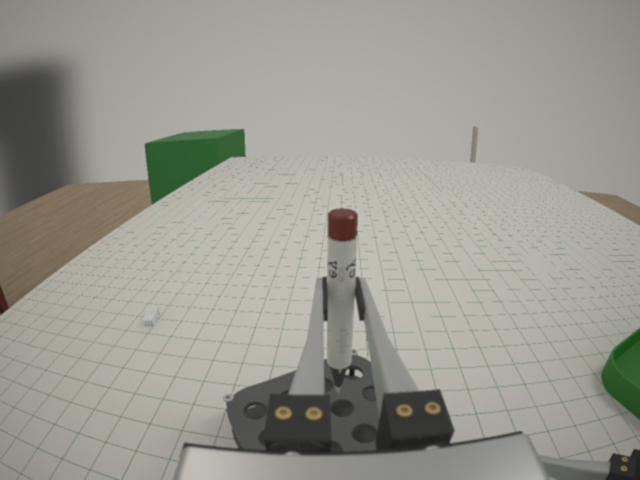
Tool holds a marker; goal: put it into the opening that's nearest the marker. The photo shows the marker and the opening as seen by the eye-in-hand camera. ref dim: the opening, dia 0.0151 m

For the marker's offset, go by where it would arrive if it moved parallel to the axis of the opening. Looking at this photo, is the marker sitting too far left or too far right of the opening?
It's sitting too far left.

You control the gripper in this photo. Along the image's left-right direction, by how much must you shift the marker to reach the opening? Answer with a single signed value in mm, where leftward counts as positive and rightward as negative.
-3.0 mm

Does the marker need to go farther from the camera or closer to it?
Closer to the camera, by 2.3 mm.

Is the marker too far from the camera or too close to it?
Too far from the camera, by 2.3 mm.

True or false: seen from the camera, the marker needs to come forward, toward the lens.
True
